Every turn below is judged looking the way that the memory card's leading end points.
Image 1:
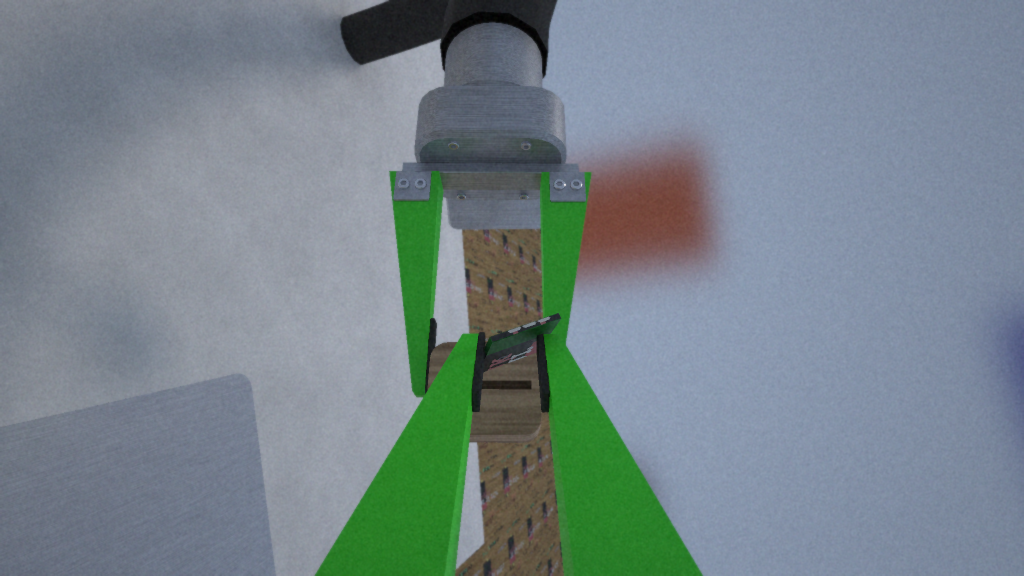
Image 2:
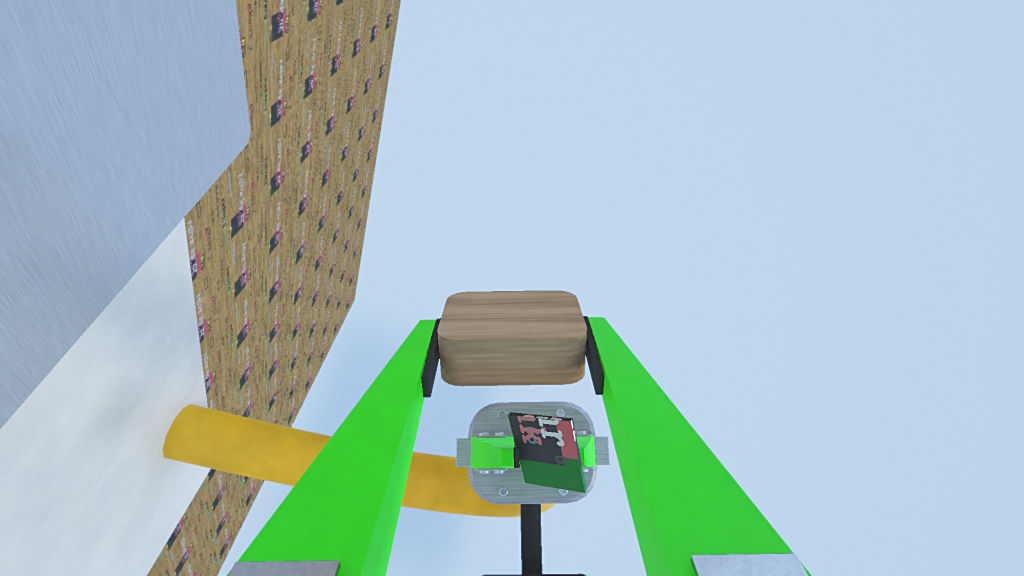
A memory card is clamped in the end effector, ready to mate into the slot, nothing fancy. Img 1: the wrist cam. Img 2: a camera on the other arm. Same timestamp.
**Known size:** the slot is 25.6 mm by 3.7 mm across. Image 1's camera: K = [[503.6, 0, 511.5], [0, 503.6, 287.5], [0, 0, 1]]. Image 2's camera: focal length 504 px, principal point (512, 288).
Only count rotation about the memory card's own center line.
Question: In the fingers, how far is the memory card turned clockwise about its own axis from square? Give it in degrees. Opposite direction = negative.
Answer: -24.4

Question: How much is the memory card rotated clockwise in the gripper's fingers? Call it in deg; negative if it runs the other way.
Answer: -24.4
